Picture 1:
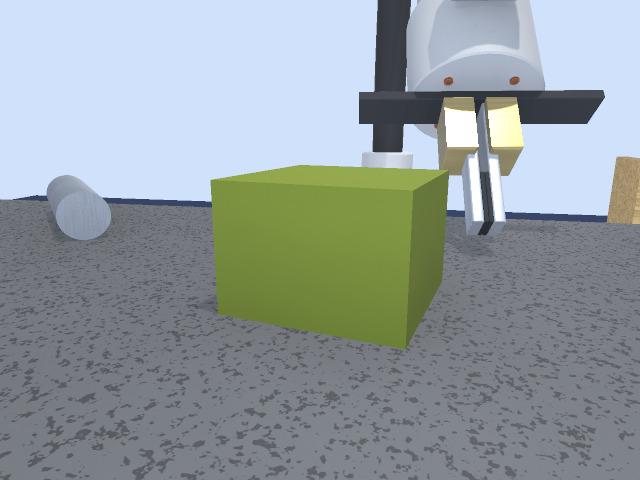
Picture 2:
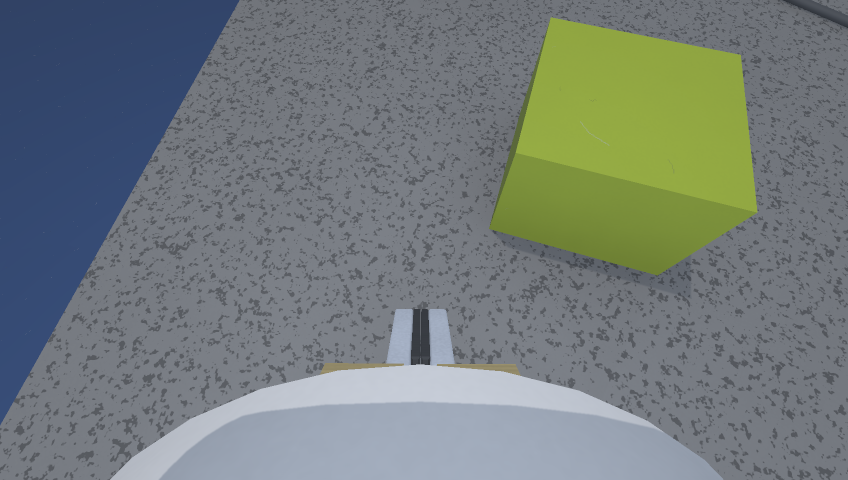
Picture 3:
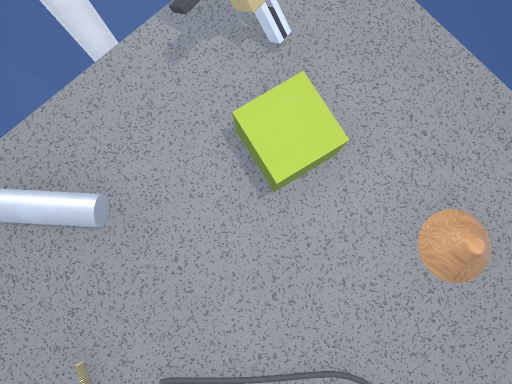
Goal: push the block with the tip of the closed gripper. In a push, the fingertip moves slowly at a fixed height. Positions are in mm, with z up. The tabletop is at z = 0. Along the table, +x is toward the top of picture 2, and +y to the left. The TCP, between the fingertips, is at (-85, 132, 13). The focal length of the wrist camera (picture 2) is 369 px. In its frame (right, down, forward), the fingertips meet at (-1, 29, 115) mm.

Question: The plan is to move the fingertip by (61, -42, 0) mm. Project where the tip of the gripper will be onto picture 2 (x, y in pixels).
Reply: (530, 173)

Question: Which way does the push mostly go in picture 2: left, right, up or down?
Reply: up

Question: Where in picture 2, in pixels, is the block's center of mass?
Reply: (605, 148)

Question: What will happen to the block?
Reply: It slides, and turns clockwise by about 20° (seen from above).
